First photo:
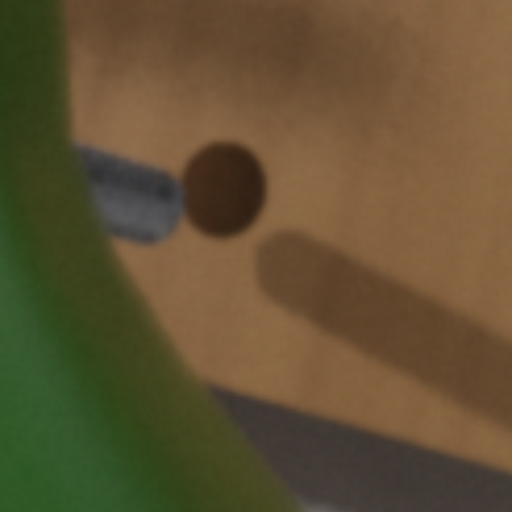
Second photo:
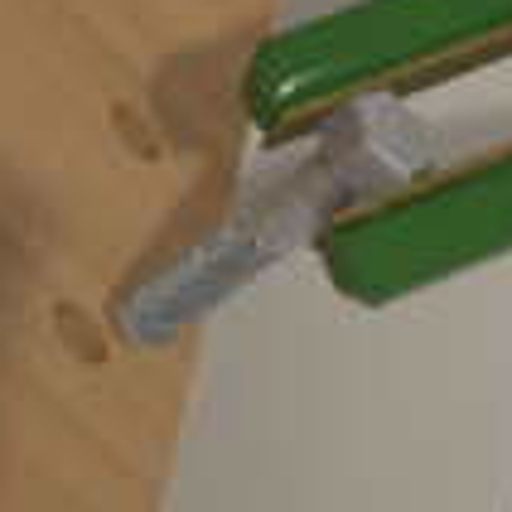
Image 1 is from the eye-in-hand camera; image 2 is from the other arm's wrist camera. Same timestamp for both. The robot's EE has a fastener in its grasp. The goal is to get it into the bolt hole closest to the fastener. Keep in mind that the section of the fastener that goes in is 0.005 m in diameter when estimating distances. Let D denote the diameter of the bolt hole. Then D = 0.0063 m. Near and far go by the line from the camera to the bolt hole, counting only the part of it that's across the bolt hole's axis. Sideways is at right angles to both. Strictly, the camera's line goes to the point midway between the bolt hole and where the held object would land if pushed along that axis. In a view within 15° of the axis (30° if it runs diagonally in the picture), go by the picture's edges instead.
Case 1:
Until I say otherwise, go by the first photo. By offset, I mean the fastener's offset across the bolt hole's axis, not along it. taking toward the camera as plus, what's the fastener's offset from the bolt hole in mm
-1.6 mm
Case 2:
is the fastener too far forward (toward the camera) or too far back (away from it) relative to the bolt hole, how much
too far back, 1.6 mm
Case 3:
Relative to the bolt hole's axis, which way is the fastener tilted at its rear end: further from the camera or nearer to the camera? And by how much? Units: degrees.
4° further
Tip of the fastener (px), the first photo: (153, 206)
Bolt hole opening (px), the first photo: (222, 189)
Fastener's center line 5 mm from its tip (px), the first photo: (108, 194)
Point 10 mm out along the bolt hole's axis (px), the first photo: (145, 173)
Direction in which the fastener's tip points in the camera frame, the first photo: [0.60, 0.22, 0.77]
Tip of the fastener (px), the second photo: (140, 325)
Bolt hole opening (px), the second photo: (80, 332)
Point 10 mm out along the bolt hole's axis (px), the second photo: (166, 269)
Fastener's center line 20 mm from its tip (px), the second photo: (308, 198)
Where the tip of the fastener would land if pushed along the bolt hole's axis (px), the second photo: (94, 358)
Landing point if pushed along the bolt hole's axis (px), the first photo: (194, 214)
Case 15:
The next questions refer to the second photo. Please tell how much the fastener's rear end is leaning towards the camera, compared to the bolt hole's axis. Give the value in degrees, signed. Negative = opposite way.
5
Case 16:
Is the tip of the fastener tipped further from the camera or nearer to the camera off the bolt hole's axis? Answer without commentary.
Further
